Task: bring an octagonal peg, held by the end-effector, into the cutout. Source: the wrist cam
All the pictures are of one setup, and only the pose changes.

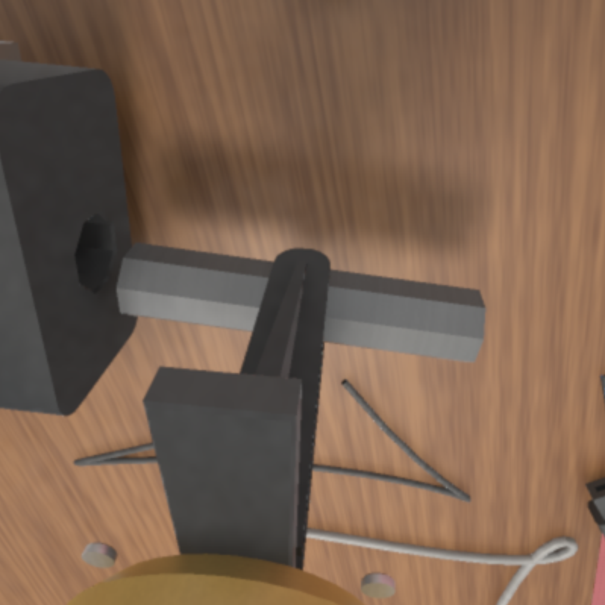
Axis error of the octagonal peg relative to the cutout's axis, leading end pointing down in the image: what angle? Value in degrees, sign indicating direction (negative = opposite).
-1.8
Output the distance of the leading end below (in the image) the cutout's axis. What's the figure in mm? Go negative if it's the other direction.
7.3
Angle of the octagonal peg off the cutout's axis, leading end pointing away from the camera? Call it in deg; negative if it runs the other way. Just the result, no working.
-1.1
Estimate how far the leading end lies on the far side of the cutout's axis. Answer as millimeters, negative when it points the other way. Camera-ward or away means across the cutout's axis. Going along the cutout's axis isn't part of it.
3.6
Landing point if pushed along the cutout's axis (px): x=100, y=275
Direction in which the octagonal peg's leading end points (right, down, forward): [-0.99, -0.14, 0.01]

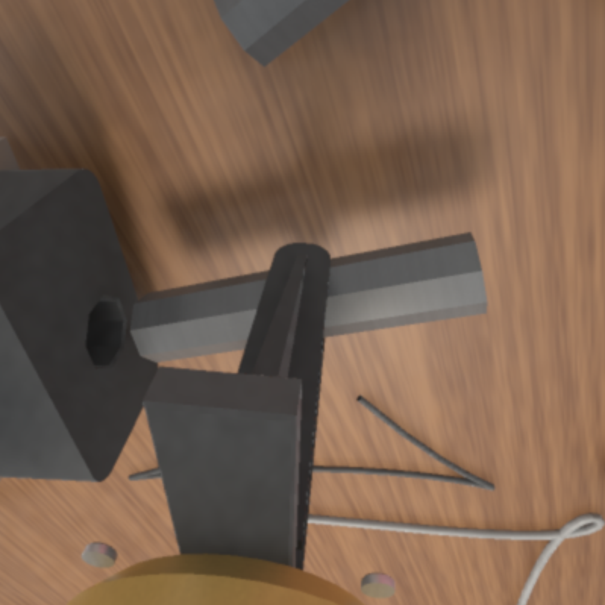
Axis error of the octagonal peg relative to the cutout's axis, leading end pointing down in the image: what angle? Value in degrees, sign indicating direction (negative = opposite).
9.2
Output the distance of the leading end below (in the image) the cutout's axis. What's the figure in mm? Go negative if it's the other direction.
-1.8
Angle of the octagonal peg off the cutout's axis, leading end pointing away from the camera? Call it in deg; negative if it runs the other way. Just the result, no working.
9.3
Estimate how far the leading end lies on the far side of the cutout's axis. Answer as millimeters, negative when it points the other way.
3.1
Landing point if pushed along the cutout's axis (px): x=113, y=326
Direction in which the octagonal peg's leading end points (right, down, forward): [-0.96, 0.18, 0.23]

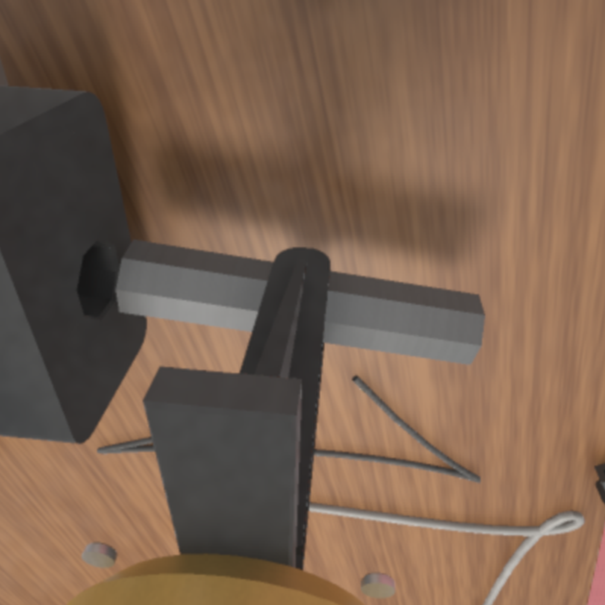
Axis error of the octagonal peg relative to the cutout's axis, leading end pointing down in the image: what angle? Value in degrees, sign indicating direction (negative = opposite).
-4.0
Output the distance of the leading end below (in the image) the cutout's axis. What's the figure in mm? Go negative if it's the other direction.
-1.9
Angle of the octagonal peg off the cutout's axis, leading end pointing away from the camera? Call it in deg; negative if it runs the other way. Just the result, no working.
-5.7
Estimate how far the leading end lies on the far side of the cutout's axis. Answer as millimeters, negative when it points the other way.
2.2
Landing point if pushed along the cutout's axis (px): x=104, y=274
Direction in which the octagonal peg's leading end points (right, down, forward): [-0.99, -0.16, -0.05]

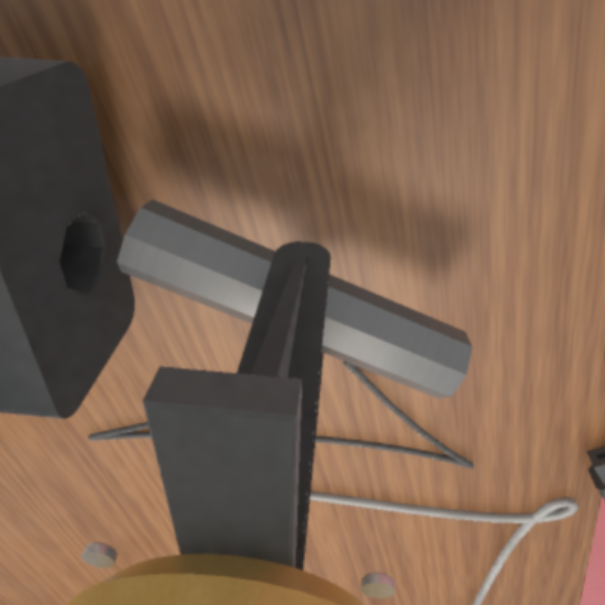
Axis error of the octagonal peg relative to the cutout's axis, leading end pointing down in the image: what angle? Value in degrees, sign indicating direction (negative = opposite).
-18.3
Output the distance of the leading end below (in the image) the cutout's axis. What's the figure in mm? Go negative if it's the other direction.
-7.0
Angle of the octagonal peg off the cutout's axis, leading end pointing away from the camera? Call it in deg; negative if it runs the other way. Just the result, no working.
-9.4
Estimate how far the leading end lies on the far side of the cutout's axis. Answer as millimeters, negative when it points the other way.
0.3
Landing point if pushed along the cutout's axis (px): x=87, y=231
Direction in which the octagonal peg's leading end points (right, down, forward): [-0.91, -0.39, -0.12]

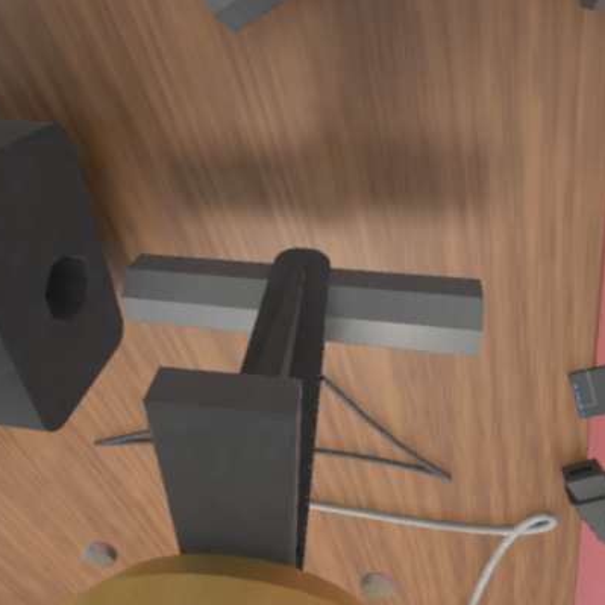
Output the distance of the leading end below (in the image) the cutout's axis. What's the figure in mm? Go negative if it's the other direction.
-1.7
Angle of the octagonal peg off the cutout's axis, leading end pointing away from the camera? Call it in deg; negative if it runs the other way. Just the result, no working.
4.2
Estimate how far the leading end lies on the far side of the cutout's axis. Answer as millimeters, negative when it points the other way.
-1.8
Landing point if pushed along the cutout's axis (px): x=67, y=281
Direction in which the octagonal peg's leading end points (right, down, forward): [-0.98, -0.07, 0.17]

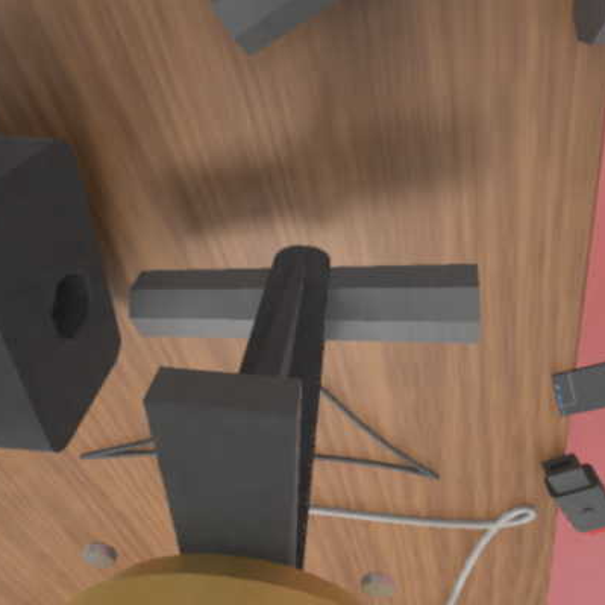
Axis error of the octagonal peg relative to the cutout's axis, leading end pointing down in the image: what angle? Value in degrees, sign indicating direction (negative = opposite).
3.4
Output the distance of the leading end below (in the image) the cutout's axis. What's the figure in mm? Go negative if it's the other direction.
-2.6
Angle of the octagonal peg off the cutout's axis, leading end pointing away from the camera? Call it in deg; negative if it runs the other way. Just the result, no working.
14.9
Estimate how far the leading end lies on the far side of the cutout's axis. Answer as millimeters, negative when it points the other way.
3.9
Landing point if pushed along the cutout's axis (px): x=81, y=297
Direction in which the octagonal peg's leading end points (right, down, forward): [-0.96, 0.02, 0.27]

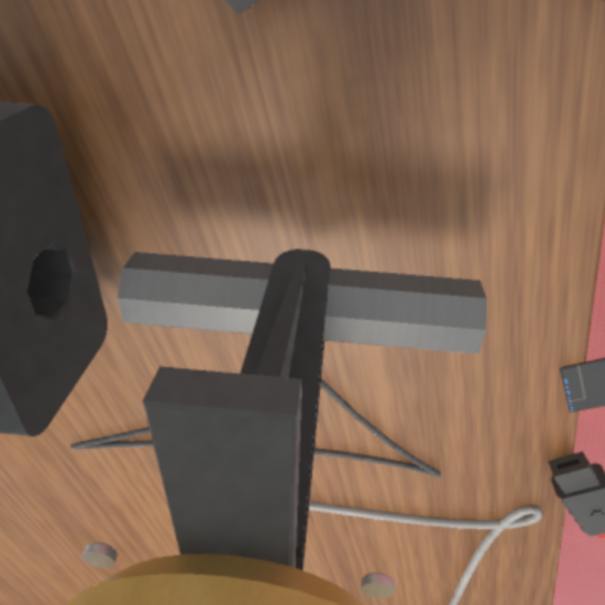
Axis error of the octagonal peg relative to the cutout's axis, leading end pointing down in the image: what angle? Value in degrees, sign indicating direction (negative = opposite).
0.0
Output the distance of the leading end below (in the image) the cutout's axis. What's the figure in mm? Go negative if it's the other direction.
0.0
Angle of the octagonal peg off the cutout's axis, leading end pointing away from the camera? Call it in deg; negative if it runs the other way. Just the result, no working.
0.0
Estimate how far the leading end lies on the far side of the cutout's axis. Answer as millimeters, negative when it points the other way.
0.0
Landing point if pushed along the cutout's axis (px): x=53, y=281
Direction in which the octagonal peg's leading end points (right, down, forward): [-1.00, -0.08, 0.04]

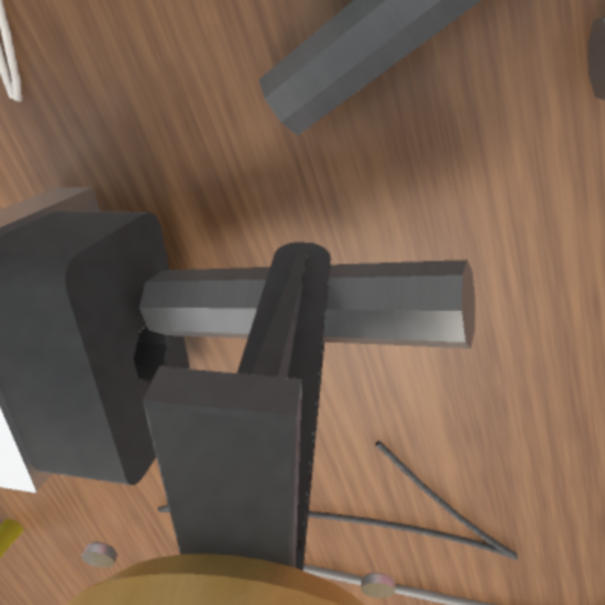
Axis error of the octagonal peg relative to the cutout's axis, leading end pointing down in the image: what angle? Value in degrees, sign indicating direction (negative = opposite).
1.4
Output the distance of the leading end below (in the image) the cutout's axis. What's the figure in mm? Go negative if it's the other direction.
-18.6
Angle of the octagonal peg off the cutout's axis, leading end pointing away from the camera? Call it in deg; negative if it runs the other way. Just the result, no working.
14.3
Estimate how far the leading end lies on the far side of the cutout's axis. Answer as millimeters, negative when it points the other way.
-13.2
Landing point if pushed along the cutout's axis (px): x=140, y=301
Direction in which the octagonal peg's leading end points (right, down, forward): [-0.90, 0.03, 0.44]
